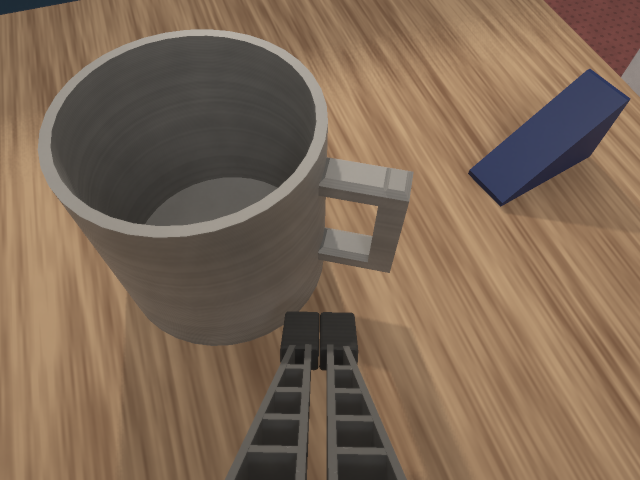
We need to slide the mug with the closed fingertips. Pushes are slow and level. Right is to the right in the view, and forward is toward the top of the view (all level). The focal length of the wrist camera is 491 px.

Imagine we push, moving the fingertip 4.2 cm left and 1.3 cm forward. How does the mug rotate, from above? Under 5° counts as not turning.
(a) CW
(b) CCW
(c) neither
a

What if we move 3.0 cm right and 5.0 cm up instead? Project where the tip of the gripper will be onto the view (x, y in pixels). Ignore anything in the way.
[448, 240]

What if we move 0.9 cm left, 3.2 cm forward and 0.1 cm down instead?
[294, 238]

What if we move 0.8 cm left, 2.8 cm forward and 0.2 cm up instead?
[297, 244]
